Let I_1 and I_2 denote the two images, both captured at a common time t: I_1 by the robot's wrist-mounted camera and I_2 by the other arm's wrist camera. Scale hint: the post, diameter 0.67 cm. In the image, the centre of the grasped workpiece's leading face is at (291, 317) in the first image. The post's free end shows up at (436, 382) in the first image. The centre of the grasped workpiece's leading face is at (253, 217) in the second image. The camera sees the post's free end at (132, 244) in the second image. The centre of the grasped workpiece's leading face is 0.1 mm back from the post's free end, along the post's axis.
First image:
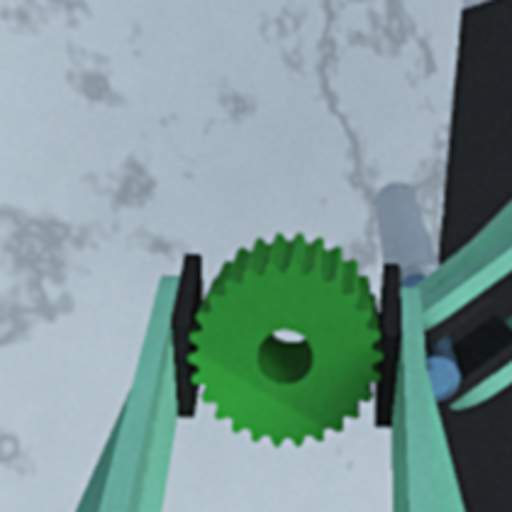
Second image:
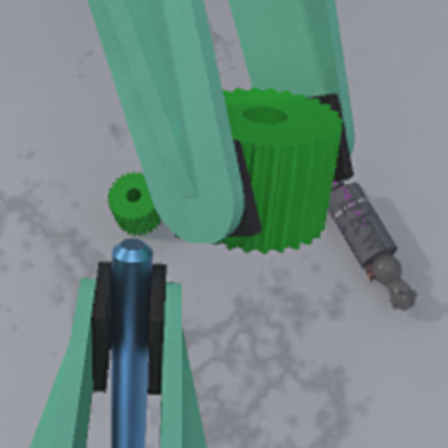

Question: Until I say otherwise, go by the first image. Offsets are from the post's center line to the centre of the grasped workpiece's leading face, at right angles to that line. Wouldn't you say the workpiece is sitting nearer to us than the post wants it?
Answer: Yes

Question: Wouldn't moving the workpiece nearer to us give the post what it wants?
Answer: No
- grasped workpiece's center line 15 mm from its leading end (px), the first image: (286, 350)
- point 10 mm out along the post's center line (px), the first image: (442, 406)
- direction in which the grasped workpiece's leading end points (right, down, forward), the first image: [0.02, -0.34, 0.94]
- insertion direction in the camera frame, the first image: [0.02, -0.34, 0.94]
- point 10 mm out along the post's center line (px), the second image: (134, 188)
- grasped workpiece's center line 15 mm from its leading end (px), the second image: (262, 134)
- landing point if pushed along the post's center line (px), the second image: (253, 218)
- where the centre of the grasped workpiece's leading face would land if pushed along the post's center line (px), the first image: (291, 317)
